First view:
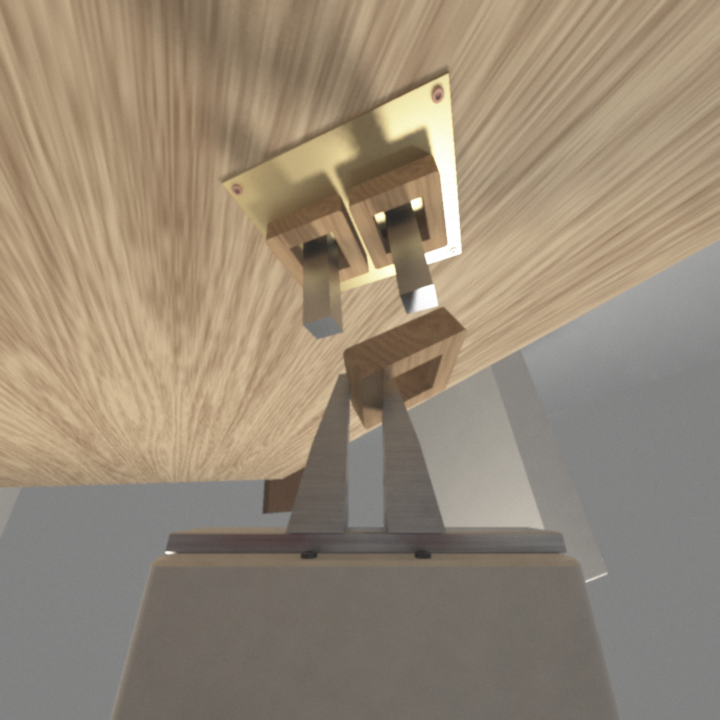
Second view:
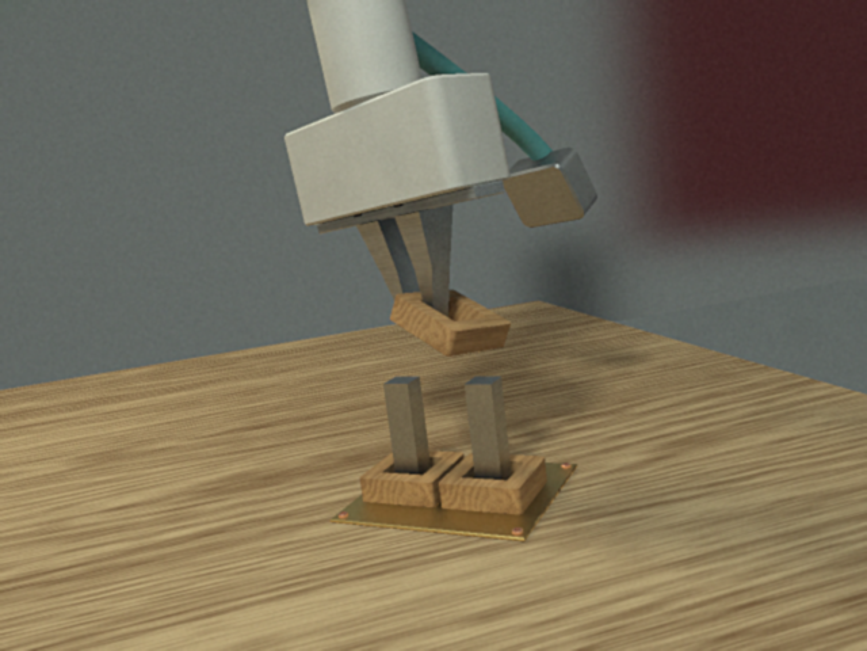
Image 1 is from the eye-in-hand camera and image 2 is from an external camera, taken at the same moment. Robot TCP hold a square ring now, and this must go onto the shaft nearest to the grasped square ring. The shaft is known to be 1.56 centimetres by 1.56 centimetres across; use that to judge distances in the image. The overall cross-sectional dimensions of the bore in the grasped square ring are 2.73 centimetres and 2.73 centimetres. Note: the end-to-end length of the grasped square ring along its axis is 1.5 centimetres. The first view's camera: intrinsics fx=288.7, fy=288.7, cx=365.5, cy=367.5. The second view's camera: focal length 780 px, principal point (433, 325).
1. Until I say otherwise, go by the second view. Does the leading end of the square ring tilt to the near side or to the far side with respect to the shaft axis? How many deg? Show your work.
If it were straight, the square ring would be seen about 79° from end-on
It's seen about 69° from end-on
Its tail end leans 79 - 69 = 10° to the near side, so its leading end points to the far side
Answer: far side, 10°
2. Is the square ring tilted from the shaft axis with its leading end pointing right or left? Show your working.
Leading end at (447, 333)
10 mm back along its center line: (451, 316)
If it were straight, that would be at (445, 315)
The difference has a component of 6.7 px right
At about 1.84 px/mm, that's 6.7 / 1.84 = 3.6 mm
Its tail end leans asin(3.6 / 10) = 21° that way, so its leading end points left
Answer: left
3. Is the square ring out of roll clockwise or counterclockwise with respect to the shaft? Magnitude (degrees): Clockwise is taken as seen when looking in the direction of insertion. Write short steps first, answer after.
Across its leading end, its midline runs from (418, 315) to (477, 352)
Matched to the shaft, that would run from (410, 317) to (485, 349)
So it's rolled about 19° clockwise
Answer: clockwise, 19°
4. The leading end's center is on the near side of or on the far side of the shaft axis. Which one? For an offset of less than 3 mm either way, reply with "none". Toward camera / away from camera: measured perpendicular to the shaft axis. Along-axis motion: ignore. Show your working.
The second view: leading end at (447, 333), shaft at (482, 380)
The first view: leading end at (393, 361), shaft at (419, 300)
Let g be the gap along the axis, d the offset away from the second view's camera, and s the offset to the right in the second view
s ≈ -16.5 mm
In the second view it looks 27.6 mm out along the axis: 0.97 g + 0.26 d + 0.01 s = 27.6
In the first view it looks 23.3 mm out along the axis: 0.79 g - 0.55 d - 0.28 s = 23.3
Solving: g = 27.2 mm, d = 5.2 mm
Answer: far side
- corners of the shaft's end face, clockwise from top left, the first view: (399, 295), (433, 284), (437, 305), (406, 314)
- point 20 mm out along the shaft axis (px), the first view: (427, 335)
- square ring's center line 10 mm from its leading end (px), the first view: (405, 377)
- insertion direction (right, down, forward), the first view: [-0.09, -0.89, 0.45]
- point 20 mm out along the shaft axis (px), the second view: (478, 344)
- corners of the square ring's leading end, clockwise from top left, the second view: (388, 318), (446, 312), (505, 347), (447, 357)
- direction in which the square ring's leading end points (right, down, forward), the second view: [-0.25, 0.90, 0.35]
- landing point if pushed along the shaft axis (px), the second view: (452, 381)
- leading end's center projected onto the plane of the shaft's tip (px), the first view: (386, 313)
